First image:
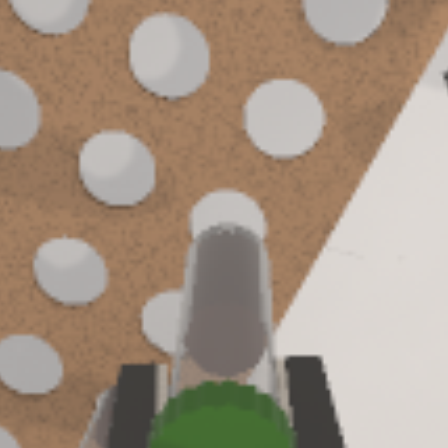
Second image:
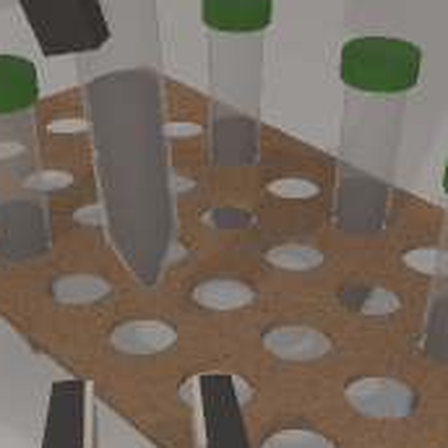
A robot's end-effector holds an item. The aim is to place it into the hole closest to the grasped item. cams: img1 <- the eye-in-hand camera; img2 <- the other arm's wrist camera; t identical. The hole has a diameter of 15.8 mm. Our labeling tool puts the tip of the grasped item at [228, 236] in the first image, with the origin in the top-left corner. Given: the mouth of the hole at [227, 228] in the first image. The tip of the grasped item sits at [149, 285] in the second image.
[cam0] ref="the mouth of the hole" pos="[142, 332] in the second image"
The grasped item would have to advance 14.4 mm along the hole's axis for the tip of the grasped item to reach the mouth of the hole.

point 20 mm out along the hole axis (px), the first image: [218, 261]
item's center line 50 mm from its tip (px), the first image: [225, 356]
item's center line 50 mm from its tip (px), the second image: [118, 55]
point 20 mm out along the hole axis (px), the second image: [137, 257]
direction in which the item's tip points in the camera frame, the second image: [0.05, 0.70, 0.71]
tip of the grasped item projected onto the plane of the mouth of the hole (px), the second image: [152, 338]
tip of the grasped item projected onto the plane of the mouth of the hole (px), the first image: [234, 213]
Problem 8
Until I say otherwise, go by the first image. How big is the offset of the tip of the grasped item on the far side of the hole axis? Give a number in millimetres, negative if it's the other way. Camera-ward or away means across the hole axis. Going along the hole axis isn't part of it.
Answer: -3.3
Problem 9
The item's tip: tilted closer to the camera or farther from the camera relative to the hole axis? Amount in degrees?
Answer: closer, 1°
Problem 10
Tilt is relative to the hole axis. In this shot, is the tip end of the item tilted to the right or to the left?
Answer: It's tilted to the left.
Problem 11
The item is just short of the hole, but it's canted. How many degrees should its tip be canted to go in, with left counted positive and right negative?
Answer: -4°
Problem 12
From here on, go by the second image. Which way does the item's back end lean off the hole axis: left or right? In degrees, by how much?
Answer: left, 4°
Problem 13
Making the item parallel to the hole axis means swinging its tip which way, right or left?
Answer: left
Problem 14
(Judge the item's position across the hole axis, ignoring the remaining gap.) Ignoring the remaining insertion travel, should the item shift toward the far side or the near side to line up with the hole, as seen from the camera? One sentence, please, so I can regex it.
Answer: It should shift toward the far side.
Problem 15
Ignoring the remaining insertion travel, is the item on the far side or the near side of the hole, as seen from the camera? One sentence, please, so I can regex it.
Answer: It is on the near side.
